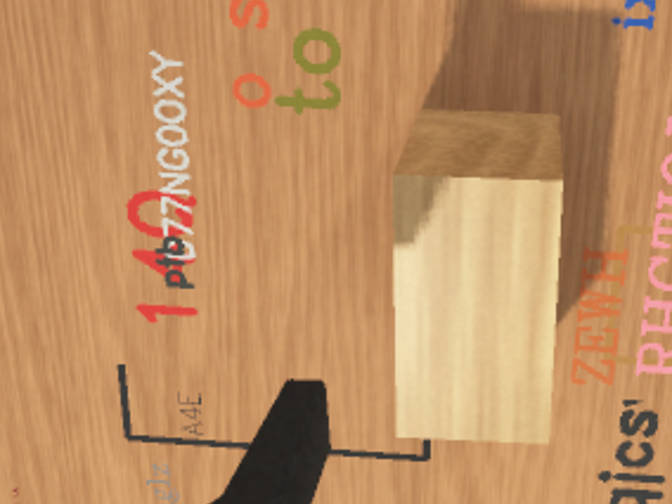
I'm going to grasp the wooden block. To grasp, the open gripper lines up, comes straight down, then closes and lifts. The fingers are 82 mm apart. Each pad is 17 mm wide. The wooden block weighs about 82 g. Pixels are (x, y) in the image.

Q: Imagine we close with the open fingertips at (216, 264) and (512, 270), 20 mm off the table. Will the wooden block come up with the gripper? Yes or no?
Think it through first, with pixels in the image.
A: Way in: a finger hits the wooden block at (513, 294).
Answer: No
